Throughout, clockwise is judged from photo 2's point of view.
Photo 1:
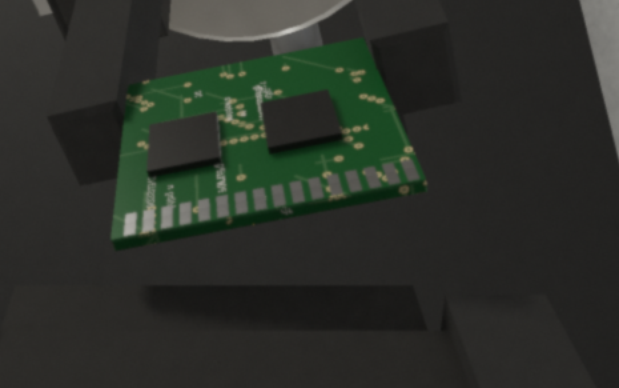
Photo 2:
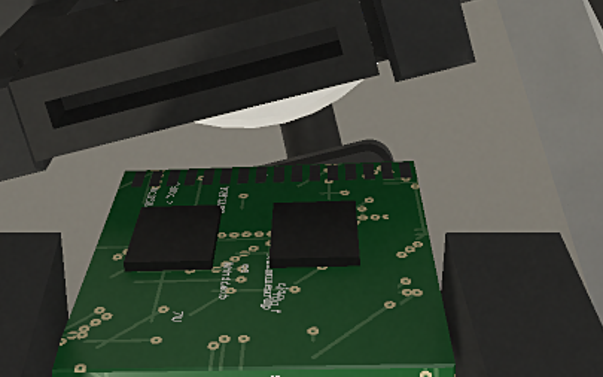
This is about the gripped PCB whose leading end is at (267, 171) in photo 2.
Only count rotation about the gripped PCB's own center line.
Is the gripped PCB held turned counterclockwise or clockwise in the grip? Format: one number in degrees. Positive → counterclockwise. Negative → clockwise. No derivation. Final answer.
4

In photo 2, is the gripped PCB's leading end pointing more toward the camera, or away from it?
Away

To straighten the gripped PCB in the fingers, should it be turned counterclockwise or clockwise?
Clockwise
